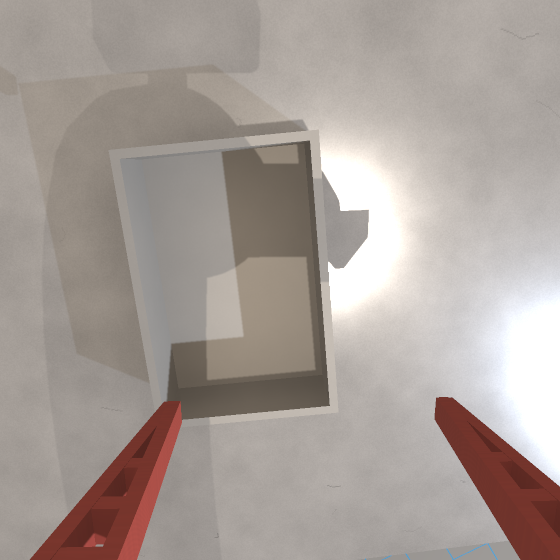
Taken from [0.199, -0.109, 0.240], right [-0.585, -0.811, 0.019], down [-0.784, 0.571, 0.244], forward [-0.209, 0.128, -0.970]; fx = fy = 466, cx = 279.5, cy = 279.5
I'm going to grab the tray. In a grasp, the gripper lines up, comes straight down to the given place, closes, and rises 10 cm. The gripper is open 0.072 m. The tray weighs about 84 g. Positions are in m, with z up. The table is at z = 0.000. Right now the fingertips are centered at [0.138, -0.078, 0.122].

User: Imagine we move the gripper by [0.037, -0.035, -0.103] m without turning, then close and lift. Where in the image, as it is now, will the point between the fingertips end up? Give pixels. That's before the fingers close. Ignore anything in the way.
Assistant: [307, 202]

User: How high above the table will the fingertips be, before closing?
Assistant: 0.019 m

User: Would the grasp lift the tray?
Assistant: Yes

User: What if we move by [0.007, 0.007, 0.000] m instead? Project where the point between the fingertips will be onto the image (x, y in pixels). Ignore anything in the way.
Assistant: [274, 403]

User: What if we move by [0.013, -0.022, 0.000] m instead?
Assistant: [349, 331]

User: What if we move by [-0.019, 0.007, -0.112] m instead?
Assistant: [301, 333]
